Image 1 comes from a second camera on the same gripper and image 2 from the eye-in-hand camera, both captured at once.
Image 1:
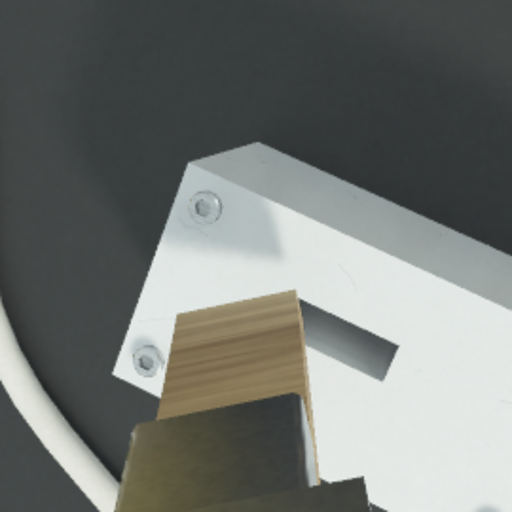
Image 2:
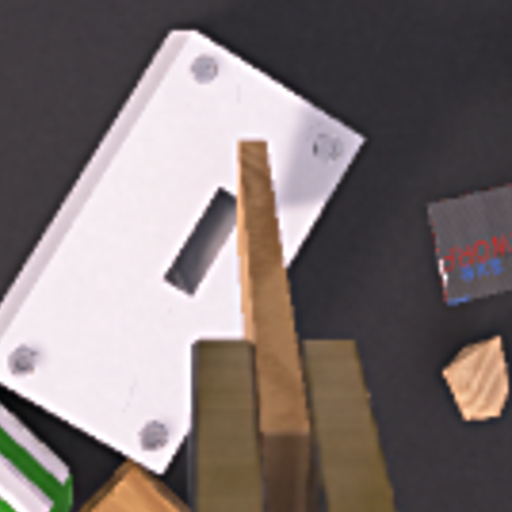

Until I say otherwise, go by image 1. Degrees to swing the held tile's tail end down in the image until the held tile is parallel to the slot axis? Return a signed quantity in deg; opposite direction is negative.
-5

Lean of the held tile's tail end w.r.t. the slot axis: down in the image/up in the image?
down

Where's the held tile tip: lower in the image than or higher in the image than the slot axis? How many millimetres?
5 mm higher

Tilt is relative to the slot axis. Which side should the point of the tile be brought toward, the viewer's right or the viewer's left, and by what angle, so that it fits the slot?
The viewer's right, 18°

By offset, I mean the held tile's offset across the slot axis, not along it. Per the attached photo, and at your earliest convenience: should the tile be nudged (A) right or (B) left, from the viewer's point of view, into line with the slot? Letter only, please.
A

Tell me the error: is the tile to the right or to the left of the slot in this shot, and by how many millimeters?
To the left, 13 millimeters

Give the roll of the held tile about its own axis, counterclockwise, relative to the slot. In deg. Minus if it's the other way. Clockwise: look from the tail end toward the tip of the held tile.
33

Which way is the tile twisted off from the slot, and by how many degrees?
Counterclockwise, 33°

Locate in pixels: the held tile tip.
[239, 316]

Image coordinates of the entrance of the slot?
[333, 336]

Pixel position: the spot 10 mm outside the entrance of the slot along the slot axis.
[317, 351]

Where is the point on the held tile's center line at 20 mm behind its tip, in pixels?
[238, 358]

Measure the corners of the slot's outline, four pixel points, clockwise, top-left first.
[283, 290], [399, 345], [383, 382], [268, 328]

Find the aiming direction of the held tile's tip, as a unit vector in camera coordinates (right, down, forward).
[0.00, -0.35, 0.94]

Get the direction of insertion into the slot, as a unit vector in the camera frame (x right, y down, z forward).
[0.31, -0.26, 0.91]

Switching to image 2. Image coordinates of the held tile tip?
[251, 187]

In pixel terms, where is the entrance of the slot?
[205, 241]

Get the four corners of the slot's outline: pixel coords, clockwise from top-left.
[219, 185], [249, 204], [192, 297], [161, 279]

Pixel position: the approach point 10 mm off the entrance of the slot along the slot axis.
[213, 251]

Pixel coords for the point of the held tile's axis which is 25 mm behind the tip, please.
[257, 252]

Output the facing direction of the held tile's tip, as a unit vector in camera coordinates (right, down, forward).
[0.01, -0.29, 0.96]

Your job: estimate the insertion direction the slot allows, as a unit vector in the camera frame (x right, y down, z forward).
[-0.14, -0.01, 0.99]

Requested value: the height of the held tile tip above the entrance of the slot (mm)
10

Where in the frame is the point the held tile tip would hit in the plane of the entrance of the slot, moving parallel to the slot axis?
[241, 180]

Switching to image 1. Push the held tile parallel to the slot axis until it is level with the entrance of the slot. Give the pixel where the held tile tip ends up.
[259, 303]

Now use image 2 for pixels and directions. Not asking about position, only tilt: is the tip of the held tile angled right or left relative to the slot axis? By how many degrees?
8° right

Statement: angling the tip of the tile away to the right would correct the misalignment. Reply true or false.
false
